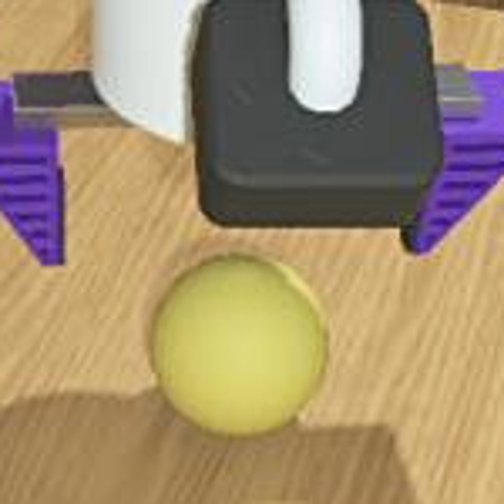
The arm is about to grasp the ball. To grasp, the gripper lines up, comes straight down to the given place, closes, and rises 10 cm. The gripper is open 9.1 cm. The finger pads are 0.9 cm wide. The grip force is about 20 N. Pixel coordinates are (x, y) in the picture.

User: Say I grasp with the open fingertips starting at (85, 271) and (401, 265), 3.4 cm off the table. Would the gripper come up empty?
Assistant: Yes.
